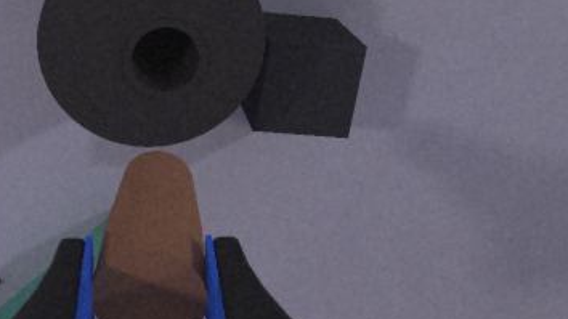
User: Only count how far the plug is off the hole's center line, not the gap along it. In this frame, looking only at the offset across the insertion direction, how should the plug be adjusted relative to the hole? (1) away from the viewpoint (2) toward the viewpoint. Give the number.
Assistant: 2

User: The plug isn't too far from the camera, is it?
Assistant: Yes, it is.

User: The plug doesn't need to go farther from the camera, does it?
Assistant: No, it doesn't.

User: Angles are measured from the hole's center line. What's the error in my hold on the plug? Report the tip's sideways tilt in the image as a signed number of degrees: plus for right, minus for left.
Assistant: 7.1°

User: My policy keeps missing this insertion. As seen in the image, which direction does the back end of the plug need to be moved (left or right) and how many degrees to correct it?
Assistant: Right, 7.1 degrees

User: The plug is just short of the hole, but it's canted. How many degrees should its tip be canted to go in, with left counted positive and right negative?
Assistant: +7.1°

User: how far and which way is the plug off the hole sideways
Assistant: 7.7 mm left
